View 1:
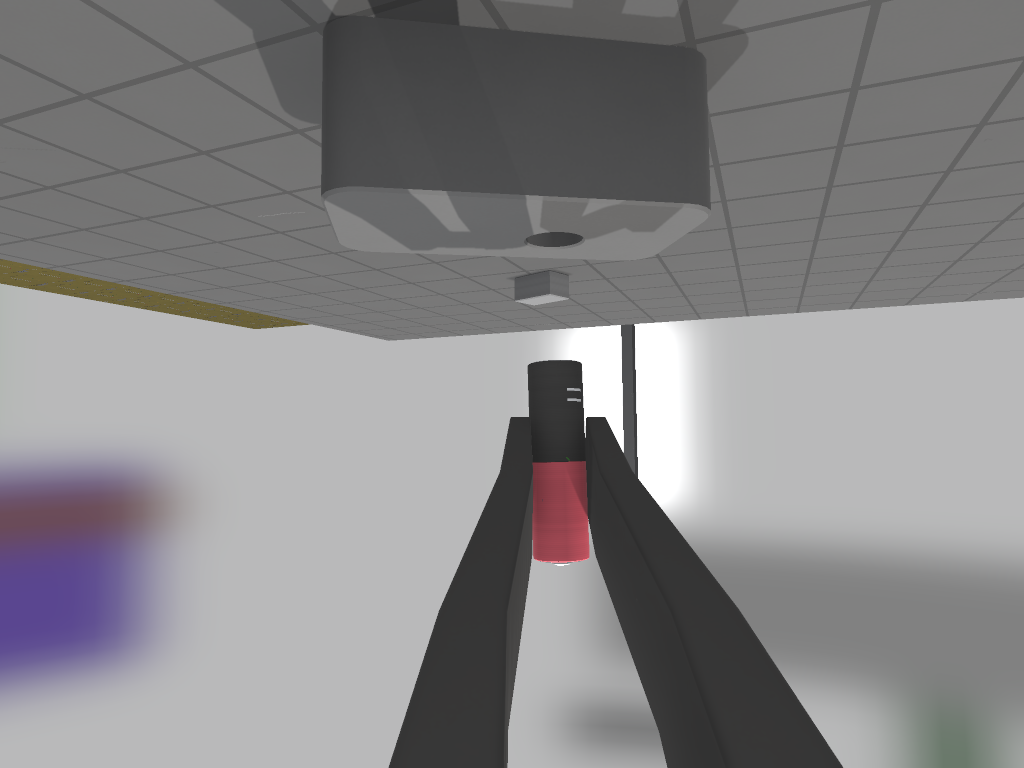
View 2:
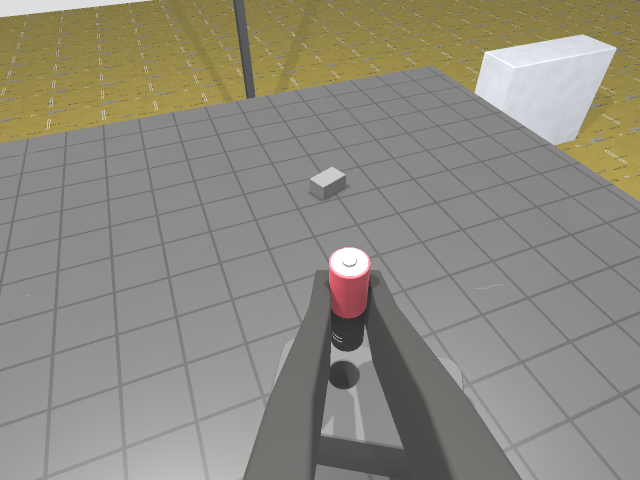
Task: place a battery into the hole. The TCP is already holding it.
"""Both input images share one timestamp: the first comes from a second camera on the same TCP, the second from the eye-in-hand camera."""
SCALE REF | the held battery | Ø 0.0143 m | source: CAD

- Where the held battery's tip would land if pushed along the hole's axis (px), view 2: (344, 375)
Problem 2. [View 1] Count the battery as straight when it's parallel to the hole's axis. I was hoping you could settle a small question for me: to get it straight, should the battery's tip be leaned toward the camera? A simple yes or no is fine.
Yes
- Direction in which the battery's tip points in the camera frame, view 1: [-0.03, -0.99, 0.12]
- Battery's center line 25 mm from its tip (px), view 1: (558, 459)
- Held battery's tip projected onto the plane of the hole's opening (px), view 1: (552, 240)
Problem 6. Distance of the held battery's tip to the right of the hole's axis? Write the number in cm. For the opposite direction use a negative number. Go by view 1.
0.0
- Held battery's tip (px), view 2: (346, 337)
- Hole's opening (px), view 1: (554, 241)
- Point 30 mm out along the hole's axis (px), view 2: (345, 339)
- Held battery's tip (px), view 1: (554, 363)
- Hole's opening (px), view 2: (343, 374)
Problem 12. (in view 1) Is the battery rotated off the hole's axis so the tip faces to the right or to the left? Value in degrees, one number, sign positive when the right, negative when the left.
-1
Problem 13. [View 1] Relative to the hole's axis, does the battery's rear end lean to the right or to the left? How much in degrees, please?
1 degree right
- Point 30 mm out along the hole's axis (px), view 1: (556, 352)
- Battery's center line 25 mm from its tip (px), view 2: (348, 303)
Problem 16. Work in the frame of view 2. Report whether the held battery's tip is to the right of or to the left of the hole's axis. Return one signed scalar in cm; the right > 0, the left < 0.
0.1
